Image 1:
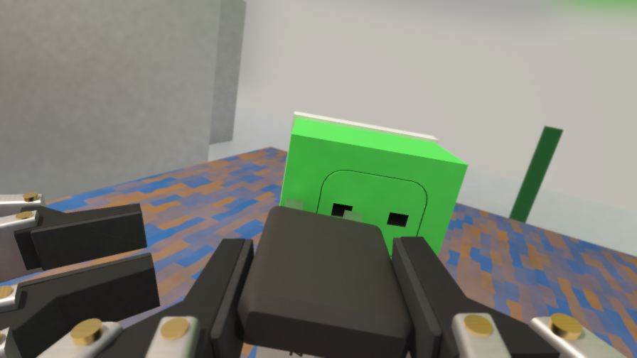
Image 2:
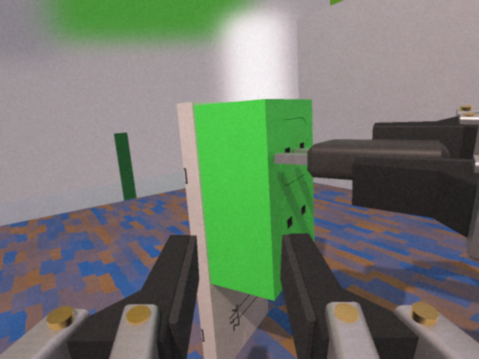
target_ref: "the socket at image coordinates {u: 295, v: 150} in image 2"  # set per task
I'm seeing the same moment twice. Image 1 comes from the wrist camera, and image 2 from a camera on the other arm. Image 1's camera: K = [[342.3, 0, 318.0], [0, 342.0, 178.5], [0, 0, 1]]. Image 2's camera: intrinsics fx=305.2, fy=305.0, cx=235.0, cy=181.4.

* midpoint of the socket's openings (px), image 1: x=369, y=215
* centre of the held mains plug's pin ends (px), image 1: x=323, y=209
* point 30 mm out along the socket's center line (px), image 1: x=385, y=257
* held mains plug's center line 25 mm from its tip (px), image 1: x=323, y=244
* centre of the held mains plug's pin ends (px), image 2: x=285, y=155
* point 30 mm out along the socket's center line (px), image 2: x=355, y=149
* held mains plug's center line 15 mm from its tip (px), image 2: x=317, y=156
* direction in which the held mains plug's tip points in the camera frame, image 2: [-0.85, -0.08, 0.52]
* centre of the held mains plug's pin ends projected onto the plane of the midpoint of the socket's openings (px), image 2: x=281, y=155
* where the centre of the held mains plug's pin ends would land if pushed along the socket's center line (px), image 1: x=322, y=207

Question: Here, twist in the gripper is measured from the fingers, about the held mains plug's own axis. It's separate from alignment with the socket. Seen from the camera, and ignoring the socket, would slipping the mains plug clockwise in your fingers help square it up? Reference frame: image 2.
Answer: No

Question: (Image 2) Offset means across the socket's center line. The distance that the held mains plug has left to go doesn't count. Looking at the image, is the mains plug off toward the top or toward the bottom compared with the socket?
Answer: It's off toward the bottom of the image.

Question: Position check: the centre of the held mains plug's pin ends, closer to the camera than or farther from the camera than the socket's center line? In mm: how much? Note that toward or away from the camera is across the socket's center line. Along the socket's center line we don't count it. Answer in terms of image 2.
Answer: 18.1 mm closer

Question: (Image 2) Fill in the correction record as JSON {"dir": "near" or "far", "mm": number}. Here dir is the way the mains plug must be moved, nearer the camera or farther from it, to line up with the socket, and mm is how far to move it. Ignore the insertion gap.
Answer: {"dir": "far", "mm": 18.1}

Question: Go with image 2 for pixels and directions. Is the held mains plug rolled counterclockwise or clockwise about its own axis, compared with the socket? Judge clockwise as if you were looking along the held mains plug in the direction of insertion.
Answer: clockwise

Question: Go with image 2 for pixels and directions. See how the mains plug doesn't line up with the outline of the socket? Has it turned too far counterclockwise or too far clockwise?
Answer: clockwise
